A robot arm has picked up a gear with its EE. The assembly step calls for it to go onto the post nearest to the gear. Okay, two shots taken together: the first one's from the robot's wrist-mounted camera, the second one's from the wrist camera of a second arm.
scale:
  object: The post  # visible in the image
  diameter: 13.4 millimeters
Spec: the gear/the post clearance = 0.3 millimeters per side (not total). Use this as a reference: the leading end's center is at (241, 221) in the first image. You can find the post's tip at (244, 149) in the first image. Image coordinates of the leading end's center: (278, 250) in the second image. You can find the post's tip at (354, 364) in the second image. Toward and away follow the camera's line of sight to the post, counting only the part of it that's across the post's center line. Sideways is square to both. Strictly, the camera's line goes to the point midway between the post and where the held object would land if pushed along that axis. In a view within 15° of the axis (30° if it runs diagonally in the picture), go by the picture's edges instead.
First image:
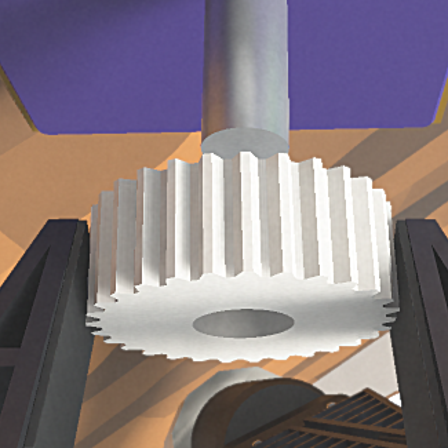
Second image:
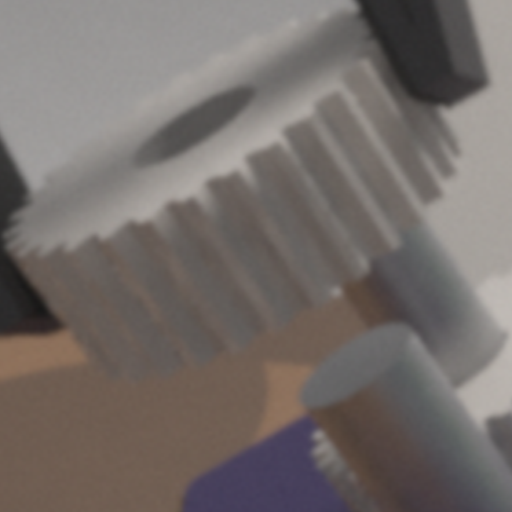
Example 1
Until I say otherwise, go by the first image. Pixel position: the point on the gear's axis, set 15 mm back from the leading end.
(243, 322)

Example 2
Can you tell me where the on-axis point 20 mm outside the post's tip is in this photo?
(244, 272)

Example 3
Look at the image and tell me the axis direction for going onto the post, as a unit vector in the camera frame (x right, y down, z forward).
[0.00, -0.93, 0.36]

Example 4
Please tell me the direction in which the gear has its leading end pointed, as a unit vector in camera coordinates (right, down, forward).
[-0.03, -0.93, 0.36]

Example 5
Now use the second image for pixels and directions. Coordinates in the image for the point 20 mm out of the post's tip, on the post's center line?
(242, 209)

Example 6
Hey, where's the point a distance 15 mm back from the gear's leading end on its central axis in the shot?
(195, 128)

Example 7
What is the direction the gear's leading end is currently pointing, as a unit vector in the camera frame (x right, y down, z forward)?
[0.44, 0.78, 0.45]

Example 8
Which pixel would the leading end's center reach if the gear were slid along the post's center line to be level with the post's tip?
(352, 352)

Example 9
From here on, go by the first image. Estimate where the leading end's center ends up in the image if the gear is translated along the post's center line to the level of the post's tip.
(241, 138)

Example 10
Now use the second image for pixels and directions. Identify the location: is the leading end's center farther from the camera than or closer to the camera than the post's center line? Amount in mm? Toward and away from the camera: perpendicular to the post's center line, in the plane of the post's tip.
Farther, 3 mm

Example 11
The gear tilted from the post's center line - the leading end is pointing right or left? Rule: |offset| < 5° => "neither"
neither

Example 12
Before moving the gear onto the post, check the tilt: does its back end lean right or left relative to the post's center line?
Right

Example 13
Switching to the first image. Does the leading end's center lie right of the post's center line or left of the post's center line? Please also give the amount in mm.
0 mm

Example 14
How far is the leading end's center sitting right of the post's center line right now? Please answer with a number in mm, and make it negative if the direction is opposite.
0
